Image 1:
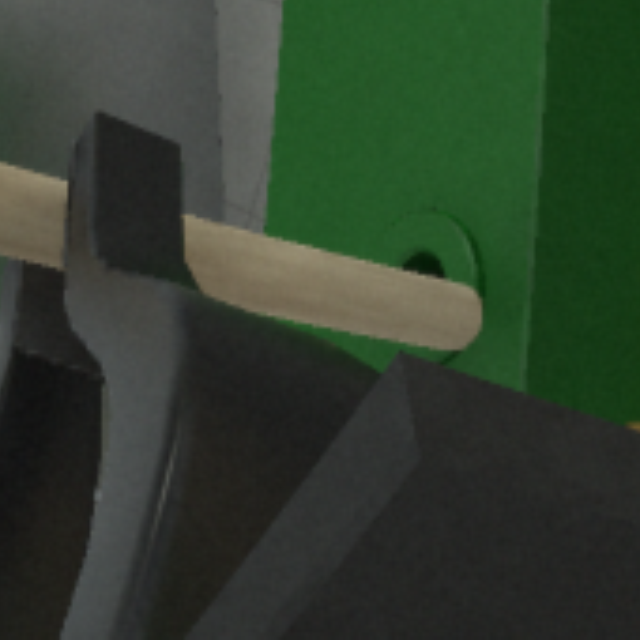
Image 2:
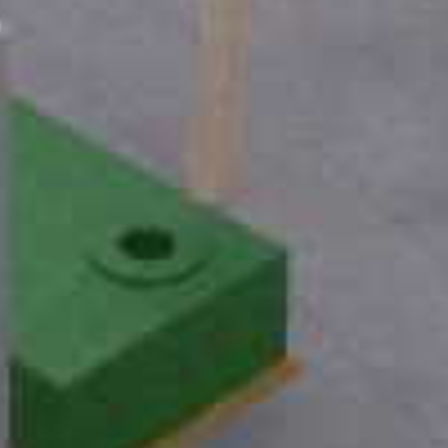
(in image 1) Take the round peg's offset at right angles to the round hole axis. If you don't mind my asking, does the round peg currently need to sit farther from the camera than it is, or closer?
farther
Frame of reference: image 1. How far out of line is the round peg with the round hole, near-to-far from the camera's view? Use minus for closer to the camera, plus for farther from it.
-10.3 mm
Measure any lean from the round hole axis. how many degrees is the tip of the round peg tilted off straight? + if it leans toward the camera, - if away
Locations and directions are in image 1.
-11°
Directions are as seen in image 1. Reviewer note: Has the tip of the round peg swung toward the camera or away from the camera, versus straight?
The tip has swung 11° away from the camera.
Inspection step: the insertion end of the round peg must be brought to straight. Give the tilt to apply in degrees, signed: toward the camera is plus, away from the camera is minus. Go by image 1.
11°
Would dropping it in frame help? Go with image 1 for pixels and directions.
No
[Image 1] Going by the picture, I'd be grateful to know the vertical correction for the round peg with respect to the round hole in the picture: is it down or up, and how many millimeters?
Up, 2.9 mm
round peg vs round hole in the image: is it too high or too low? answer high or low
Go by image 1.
low
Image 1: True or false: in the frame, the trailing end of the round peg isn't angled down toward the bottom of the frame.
True
